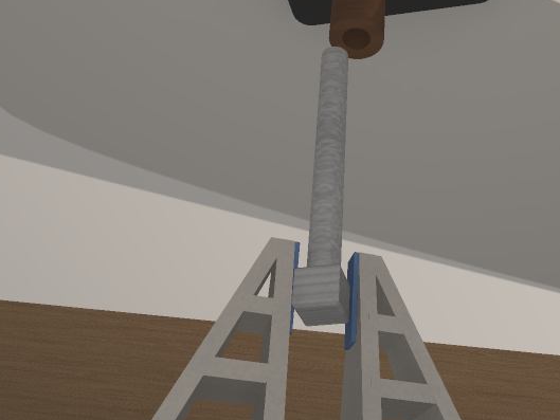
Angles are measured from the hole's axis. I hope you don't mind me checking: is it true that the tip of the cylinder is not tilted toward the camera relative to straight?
Yes

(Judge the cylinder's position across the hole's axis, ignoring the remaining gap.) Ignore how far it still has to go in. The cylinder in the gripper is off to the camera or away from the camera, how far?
Away from the camera, 1.3 mm.

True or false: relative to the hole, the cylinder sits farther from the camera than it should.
True

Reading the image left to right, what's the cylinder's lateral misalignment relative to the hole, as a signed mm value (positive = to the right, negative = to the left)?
-4.7 mm
